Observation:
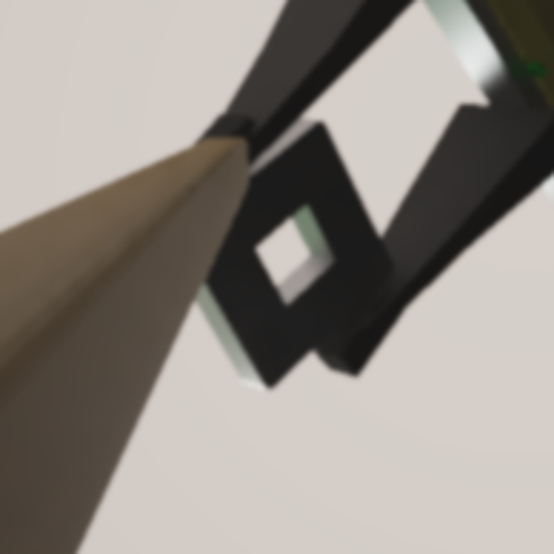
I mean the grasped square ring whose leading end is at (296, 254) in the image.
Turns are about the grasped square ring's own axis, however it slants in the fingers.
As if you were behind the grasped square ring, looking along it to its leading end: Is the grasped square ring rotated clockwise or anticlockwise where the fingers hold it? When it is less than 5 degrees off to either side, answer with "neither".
anticlockwise
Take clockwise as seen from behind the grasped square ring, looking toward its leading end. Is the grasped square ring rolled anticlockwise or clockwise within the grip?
anticlockwise
